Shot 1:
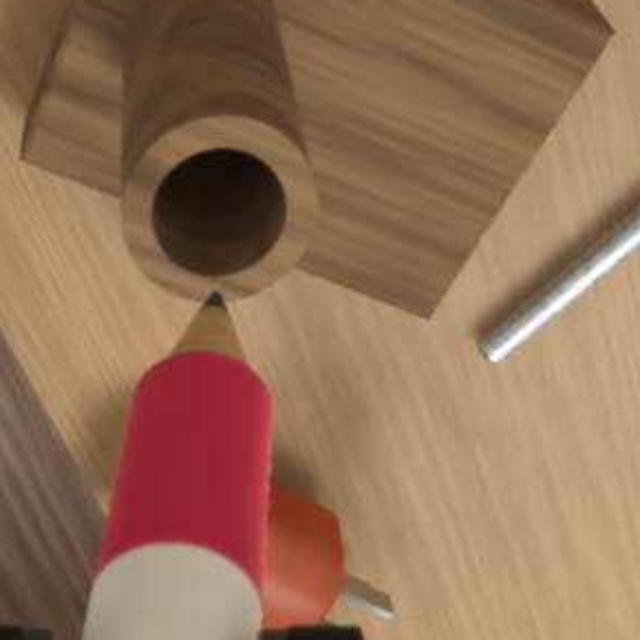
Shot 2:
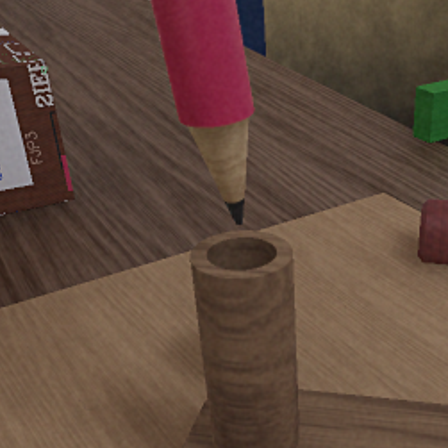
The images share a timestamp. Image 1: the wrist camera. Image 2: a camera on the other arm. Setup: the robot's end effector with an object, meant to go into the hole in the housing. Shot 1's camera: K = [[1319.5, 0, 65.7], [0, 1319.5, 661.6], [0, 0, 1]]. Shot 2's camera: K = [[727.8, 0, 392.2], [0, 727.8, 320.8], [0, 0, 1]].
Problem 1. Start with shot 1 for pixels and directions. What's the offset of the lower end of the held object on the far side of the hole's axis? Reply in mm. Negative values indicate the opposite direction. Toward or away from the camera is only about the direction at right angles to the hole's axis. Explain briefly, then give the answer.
Shot 1: leading end at (216, 297), hole at (218, 214)
Shot 2: leading end at (239, 223), hole at (242, 253)
Let g be the gap along the axis, d the offset away from shot 1's camera, and s the offset to the right in shot 1
s ≈ -1.3 mm
In shot 1 it looks 9.5 mm out along the axis: 0.43 g + 0.9 d + 0.01 s = 9.5
In shot 2 it looks 6.8 mm out along the axis: 0.88 g - 0.46 d + 0.1 s = 6.8
Solving: g = 10.7 mm, d = 5.4 mm
Answer: 5.4

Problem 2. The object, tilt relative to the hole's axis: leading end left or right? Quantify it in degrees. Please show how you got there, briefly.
Leading end at (216, 297)
50 mm back along its center line: (182, 555)
If it were straight, that would be at (239, 557)
The difference has a component of 57.2 px left
At about 10.55 px/mm, that's 57.2 / 10.55 = 5.4 mm
Its tail end leans asin(5.4 / 50) = 6° that way, so its leading end points right
Answer: right, 6°

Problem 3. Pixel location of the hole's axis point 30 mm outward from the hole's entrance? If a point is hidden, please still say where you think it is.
(231, 338)

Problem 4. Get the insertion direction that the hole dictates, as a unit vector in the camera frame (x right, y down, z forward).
[0.04, -0.69, 0.72]

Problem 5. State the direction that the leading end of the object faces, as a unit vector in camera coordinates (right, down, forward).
[0.15, -0.69, 0.71]

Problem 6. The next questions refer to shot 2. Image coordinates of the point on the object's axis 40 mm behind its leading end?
(202, 42)

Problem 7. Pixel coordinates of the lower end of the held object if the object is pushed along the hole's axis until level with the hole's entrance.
(242, 264)

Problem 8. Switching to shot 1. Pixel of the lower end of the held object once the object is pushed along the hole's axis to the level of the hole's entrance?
(212, 256)

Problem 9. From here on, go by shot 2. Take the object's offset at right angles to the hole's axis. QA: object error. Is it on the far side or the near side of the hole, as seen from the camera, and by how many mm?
Near side, 5.6 mm

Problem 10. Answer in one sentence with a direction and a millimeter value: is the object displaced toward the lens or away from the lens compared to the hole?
It is displaced 5.6 mm toward the lens.
